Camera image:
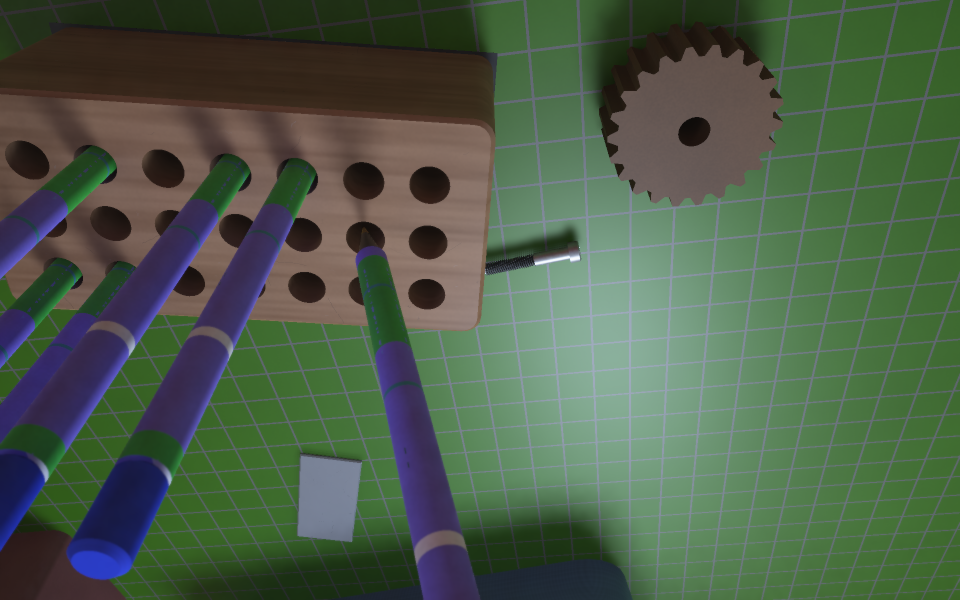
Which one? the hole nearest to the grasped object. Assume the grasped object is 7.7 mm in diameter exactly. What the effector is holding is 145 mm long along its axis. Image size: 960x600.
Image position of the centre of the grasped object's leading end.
x=363, y=228
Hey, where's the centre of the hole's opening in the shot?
x=365, y=238
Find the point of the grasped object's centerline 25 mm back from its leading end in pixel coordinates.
x=375, y=279
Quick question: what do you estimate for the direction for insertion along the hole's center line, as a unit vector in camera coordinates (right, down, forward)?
[0.00, -0.56, 0.83]
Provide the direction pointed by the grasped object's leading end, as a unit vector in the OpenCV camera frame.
[-0.24, -0.56, 0.79]
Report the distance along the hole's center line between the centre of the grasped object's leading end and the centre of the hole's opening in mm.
1.2 mm
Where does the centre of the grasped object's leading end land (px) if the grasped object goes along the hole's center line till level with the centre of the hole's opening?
x=364, y=226
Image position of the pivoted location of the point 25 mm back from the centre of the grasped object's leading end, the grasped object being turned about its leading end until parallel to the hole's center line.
x=349, y=279
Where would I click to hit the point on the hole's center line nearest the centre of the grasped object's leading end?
x=364, y=241
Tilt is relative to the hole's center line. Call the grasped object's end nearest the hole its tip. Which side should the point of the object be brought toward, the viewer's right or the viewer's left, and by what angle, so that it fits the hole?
The viewer's right, 14°
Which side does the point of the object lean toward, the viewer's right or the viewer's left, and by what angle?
The viewer's left, 14°
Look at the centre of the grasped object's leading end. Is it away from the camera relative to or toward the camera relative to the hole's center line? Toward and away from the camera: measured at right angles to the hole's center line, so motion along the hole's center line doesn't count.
toward
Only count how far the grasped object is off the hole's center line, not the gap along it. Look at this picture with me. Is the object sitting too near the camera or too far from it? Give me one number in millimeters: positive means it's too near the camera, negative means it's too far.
+3.6 mm
